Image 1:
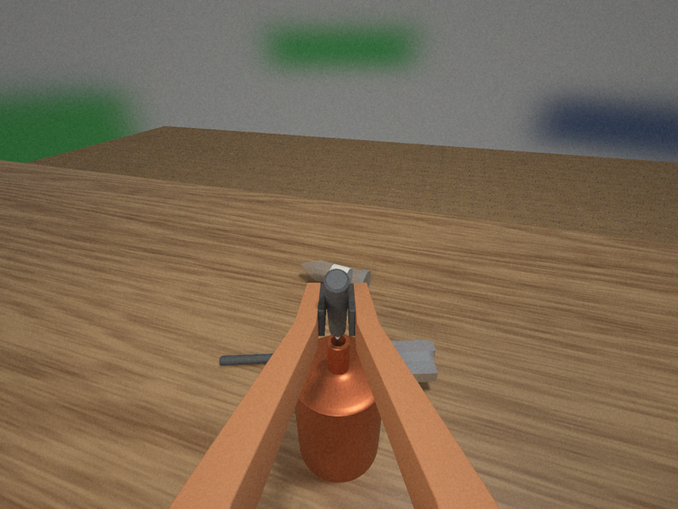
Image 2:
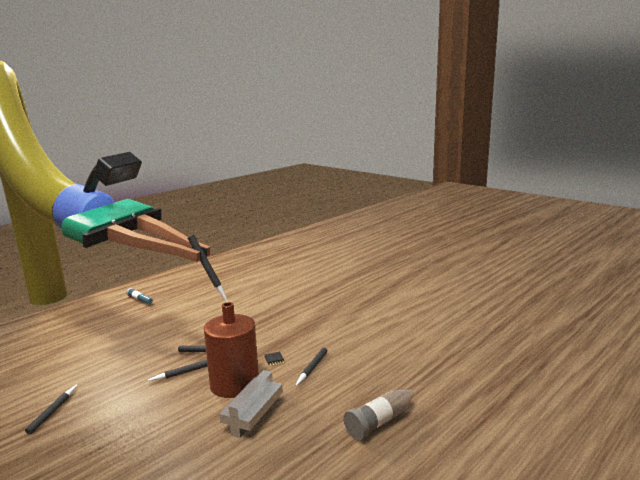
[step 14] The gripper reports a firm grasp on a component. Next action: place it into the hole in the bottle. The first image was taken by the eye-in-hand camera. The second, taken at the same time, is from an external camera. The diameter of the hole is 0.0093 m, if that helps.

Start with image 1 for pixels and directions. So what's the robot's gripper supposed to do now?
Tilt the component's top 30.4° to the far side, pivoting on its tip. Then slide it straight in.
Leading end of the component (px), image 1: (337, 338)
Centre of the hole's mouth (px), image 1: (338, 340)
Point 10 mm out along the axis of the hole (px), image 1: (338, 328)
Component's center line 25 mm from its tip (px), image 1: (337, 327)
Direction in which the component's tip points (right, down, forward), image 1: [0.00, 0.45, 0.89]
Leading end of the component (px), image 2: (227, 302)
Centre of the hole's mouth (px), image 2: (227, 304)
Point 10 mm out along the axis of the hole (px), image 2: (226, 296)
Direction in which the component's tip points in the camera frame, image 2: [0.48, 0.88, 0.05]
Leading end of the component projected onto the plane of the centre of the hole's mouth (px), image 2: (227, 304)
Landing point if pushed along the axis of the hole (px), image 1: (337, 341)

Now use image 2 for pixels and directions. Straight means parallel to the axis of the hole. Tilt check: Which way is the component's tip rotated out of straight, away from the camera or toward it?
The tip is rotated 19.7° toward the camera.

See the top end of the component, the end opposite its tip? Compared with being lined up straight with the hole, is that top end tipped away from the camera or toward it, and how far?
Away from the camera, 19.7 degrees.
